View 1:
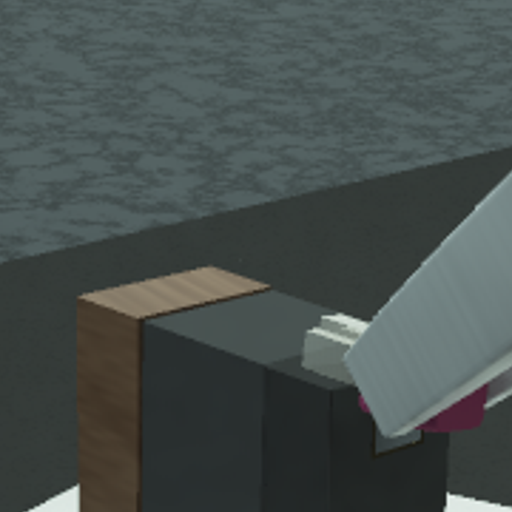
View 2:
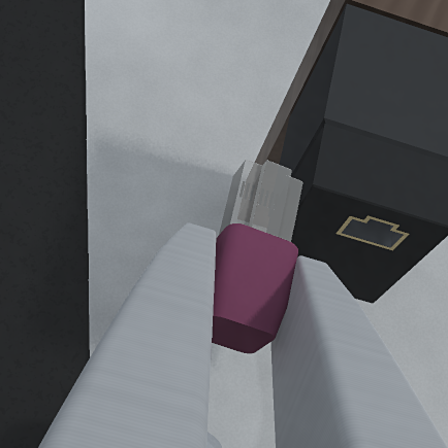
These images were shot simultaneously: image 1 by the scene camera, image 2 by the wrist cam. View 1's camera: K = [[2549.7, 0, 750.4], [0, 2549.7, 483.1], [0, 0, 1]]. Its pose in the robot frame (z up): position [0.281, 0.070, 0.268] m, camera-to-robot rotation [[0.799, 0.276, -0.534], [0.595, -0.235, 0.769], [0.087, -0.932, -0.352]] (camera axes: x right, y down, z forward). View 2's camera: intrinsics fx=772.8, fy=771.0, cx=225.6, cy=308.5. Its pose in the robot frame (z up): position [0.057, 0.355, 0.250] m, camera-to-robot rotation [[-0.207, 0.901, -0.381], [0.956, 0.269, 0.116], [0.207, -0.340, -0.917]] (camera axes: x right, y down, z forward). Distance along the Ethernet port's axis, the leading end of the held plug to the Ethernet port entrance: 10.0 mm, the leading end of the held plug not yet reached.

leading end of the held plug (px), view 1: (326, 345)
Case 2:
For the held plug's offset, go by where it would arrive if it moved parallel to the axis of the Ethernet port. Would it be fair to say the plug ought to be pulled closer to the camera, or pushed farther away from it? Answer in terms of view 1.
pushed
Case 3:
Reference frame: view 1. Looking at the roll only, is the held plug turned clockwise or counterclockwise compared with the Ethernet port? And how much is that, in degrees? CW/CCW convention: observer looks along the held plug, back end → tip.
8° clockwise
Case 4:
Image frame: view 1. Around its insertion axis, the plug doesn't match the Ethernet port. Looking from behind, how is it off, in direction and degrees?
Clockwise by 8°
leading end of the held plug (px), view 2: (267, 177)
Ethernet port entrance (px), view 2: (372, 233)
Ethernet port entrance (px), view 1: (398, 428)
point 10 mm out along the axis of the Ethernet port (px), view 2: (365, 272)
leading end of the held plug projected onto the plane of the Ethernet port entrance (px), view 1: (286, 331)
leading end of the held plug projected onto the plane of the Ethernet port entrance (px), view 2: (277, 134)
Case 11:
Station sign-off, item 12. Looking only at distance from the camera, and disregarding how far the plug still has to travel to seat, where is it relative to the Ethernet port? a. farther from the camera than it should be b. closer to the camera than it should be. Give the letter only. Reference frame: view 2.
b
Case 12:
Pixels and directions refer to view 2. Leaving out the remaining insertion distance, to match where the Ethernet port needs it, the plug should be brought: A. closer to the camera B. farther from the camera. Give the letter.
B
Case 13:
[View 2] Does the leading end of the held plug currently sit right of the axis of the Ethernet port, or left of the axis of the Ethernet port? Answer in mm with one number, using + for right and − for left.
-23
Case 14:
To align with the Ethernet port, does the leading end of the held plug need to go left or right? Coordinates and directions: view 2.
right
